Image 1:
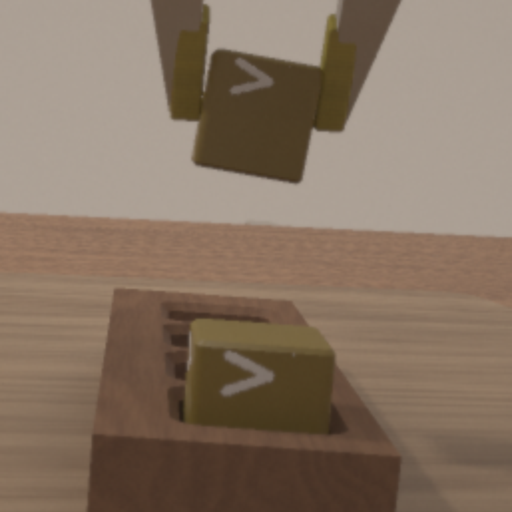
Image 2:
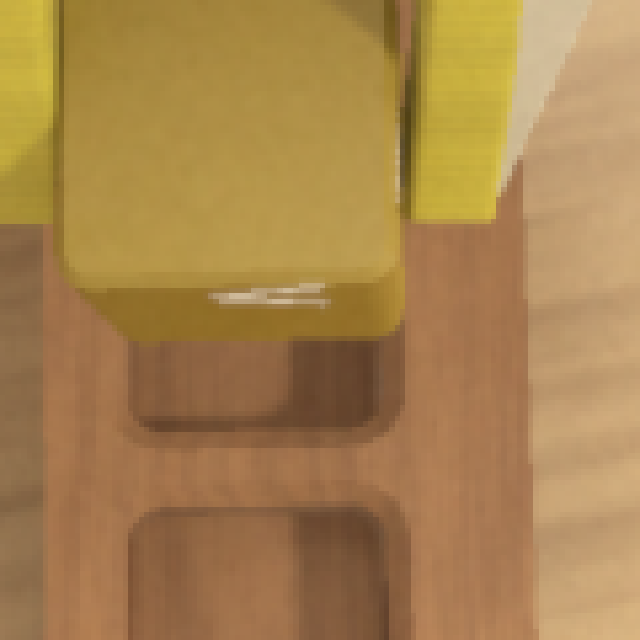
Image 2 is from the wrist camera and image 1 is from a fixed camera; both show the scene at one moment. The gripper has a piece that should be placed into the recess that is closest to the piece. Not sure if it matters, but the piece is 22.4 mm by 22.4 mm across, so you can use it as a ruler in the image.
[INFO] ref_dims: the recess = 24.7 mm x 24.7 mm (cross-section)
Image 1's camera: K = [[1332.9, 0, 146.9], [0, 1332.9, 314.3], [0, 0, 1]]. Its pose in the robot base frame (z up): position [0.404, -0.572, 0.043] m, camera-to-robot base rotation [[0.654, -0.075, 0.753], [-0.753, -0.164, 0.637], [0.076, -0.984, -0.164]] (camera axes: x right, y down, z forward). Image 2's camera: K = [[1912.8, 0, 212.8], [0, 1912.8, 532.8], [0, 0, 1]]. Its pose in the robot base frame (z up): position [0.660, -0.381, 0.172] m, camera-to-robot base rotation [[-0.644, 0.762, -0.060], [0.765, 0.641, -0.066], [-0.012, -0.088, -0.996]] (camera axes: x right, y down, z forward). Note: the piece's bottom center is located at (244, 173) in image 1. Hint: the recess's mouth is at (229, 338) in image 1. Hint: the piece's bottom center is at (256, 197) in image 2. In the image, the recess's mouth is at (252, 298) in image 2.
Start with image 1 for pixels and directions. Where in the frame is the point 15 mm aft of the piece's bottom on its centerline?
(257, 102)
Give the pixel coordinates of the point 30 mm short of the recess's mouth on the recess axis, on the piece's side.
(241, 198)
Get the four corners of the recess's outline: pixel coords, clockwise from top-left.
(170, 324), (281, 332), (293, 354), (173, 345)
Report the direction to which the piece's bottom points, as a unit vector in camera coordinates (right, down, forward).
[-0.18, 0.97, 0.13]
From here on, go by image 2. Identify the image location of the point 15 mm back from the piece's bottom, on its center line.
(236, 146)
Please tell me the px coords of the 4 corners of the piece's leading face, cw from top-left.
(123, 69), (391, 59), (393, 328), (123, 334)
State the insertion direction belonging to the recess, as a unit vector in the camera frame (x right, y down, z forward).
[0.01, 0.09, 1.00]
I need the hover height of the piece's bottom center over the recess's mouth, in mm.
35 mm
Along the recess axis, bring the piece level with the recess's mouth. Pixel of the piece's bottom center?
(252, 294)
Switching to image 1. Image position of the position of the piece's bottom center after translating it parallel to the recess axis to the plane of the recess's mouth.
(229, 338)
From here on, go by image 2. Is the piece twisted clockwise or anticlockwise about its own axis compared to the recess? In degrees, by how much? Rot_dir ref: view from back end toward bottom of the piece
Clockwise, 1 deg
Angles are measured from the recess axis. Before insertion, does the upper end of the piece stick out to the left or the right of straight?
left
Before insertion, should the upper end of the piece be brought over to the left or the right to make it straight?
right
